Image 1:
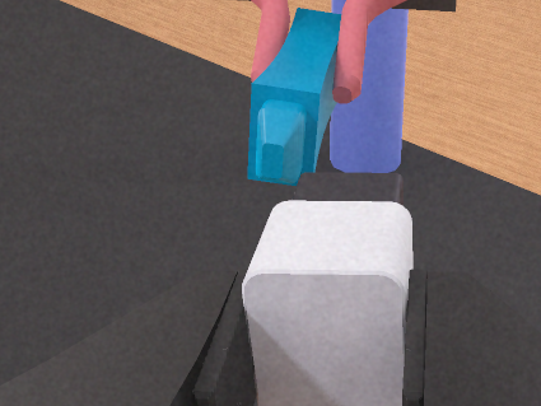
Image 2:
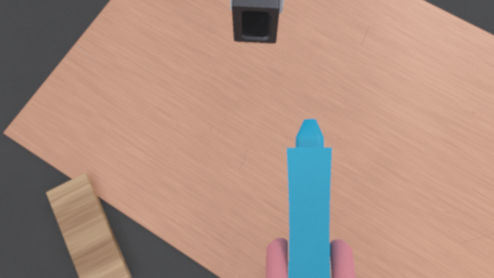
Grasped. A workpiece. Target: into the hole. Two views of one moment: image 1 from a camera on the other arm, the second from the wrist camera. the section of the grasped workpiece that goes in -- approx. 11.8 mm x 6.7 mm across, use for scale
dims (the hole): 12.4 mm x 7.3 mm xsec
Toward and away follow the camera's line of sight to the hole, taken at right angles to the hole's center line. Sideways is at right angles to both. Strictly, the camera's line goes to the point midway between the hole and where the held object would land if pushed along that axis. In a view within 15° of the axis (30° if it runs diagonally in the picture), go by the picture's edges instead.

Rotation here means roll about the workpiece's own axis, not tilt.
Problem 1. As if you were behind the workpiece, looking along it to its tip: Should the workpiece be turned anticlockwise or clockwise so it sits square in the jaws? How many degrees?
6 degrees clockwise
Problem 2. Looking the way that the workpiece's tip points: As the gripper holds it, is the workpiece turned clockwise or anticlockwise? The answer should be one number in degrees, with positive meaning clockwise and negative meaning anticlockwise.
-6
